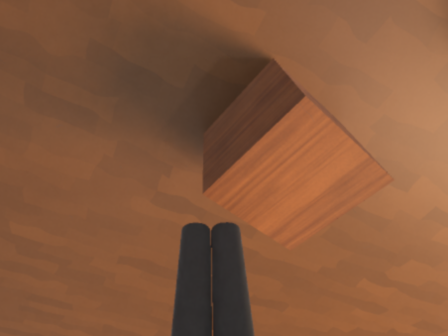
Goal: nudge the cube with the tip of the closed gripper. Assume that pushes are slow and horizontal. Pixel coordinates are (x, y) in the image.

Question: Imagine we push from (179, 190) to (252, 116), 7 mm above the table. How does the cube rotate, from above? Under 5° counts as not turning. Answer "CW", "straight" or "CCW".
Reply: CW
